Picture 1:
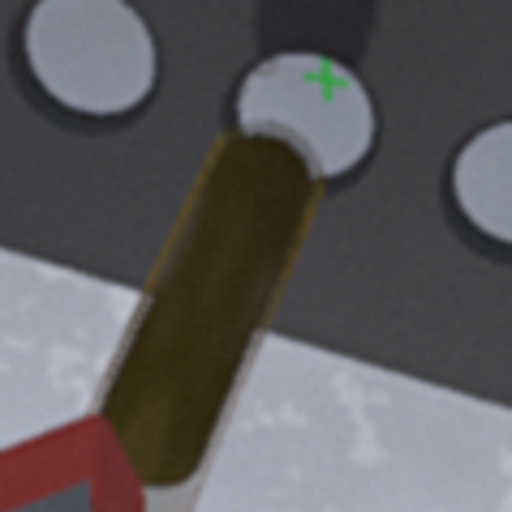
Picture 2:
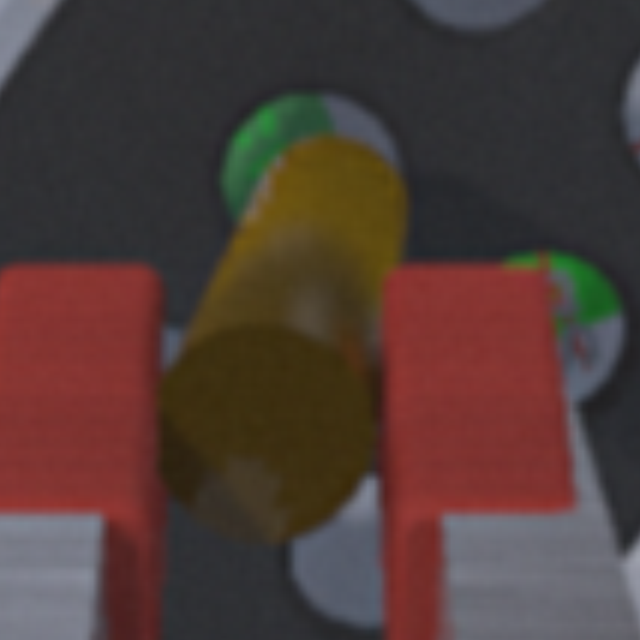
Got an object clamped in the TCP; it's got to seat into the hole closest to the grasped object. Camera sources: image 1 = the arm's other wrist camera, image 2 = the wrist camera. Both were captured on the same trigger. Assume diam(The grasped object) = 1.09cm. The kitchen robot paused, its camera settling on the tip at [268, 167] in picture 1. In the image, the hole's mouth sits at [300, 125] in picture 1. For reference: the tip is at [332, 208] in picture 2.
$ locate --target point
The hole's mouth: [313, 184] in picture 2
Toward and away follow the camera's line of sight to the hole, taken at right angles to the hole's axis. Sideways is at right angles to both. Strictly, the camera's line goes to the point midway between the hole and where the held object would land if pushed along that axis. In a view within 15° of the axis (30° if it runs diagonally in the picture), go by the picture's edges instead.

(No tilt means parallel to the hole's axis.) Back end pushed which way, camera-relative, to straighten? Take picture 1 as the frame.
Toward the camera.
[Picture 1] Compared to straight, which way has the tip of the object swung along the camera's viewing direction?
Toward the camera
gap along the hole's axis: 10.4 mm
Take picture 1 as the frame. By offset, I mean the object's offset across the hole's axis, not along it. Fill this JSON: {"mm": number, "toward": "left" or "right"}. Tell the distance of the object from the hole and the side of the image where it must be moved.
{"mm": 0.9, "toward": "right"}
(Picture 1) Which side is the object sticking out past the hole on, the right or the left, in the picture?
left
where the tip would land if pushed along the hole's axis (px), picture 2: [322, 177]
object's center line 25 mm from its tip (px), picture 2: [313, 269]
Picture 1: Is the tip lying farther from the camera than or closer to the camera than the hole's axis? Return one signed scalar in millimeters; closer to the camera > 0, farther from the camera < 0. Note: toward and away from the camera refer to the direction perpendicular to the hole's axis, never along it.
0.1
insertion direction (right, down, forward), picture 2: [-0.06, -0.30, 0.95]
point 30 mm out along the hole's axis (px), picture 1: [224, 274]
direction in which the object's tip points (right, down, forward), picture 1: [0.30, -0.70, 0.65]
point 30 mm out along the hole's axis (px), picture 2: [344, 285]
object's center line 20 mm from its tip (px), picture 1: [210, 298]
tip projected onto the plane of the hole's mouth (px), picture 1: [292, 121]
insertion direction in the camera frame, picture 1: [0.29, -0.60, 0.75]
